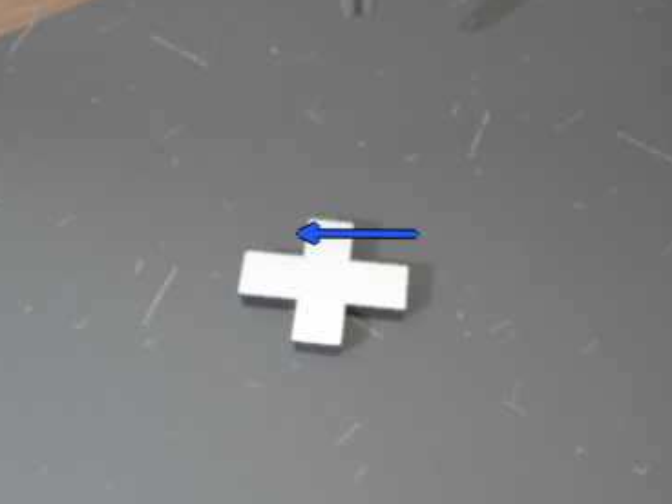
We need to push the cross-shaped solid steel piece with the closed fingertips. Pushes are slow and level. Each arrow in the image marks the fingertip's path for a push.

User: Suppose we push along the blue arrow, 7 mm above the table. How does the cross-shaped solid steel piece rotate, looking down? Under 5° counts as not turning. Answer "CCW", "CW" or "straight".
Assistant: CCW
